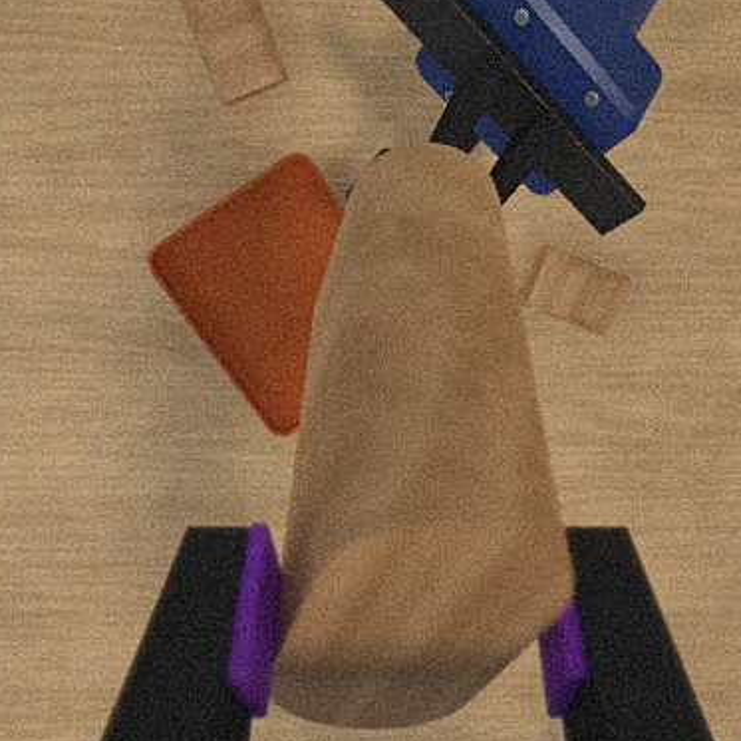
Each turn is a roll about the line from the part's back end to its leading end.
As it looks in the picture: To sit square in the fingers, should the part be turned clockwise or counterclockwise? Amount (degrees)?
Counterclockwise, 20°
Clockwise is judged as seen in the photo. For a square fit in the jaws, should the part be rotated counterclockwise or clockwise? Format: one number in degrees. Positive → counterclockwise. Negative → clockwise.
20
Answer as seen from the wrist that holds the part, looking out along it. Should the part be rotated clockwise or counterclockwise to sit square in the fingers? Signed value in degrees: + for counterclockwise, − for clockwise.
20
